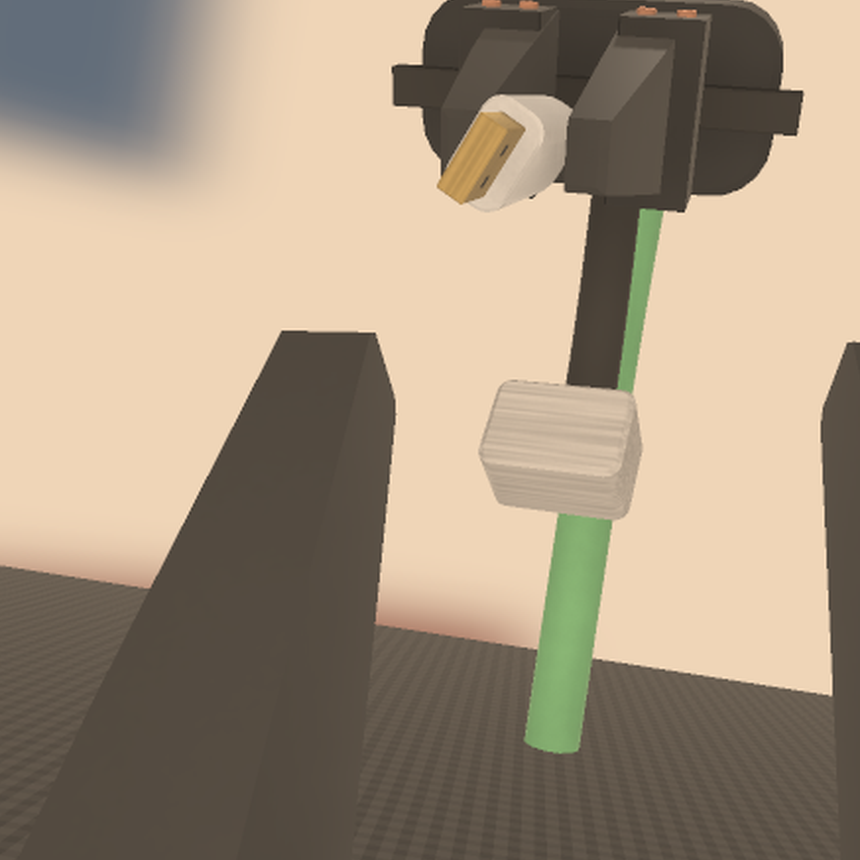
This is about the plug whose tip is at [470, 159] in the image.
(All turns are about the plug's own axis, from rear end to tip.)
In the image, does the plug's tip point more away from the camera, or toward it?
toward
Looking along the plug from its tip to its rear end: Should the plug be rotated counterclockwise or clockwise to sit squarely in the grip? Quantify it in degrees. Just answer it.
counterclockwise, 29°
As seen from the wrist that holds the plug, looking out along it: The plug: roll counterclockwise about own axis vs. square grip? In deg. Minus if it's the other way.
29
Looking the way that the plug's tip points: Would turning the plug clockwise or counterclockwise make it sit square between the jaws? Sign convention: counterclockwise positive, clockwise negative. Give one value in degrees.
-29
